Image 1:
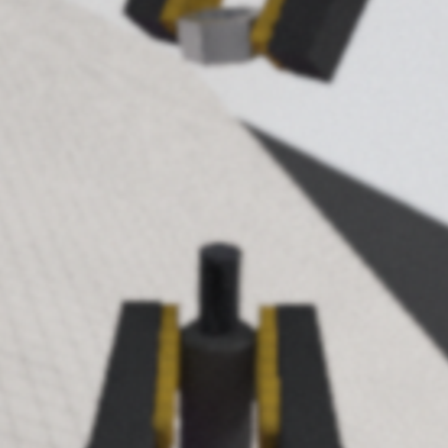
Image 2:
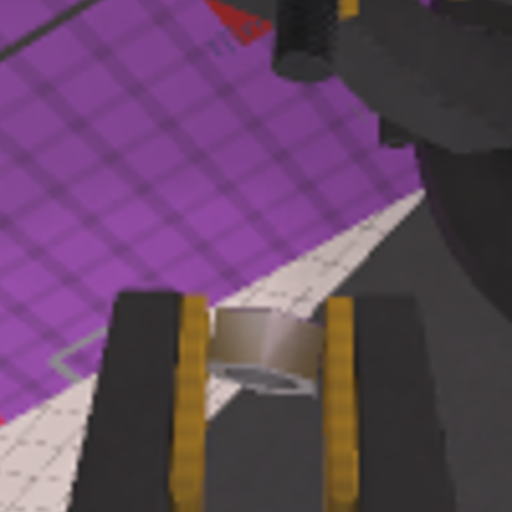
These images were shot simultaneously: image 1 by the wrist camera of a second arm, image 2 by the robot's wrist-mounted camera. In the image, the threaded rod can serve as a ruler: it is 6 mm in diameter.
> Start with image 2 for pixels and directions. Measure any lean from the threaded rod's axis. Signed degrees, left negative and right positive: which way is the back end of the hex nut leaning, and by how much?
-5°

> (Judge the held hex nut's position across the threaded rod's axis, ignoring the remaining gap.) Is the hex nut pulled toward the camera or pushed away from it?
pulled

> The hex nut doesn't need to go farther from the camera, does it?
Yes, it does.
